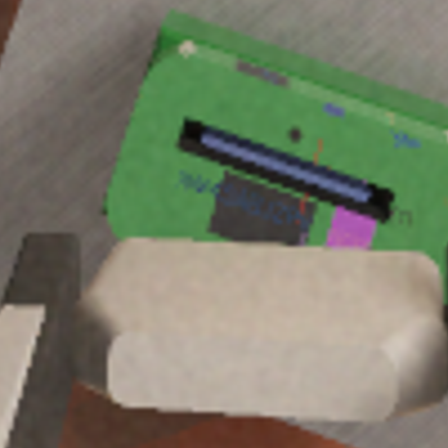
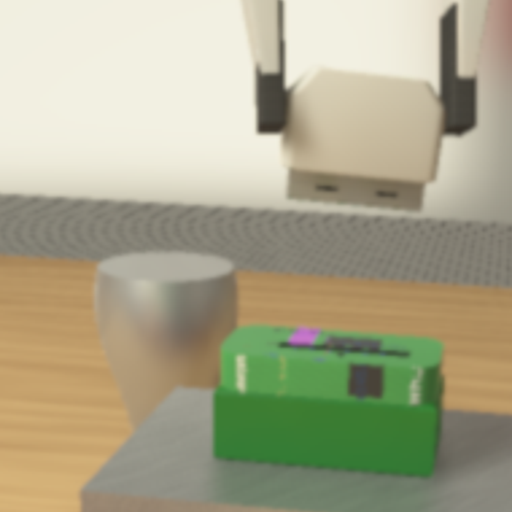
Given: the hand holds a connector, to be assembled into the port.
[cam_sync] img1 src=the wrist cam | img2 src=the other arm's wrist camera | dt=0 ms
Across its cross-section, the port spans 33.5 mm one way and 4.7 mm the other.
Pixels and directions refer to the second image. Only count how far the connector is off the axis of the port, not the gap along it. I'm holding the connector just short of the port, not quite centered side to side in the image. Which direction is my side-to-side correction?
Leftward.

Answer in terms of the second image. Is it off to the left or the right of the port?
right

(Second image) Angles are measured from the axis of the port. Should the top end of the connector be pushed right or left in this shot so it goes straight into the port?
Left.

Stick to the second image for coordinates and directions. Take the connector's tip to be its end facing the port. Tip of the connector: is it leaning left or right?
Left.

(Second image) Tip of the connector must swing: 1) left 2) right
2
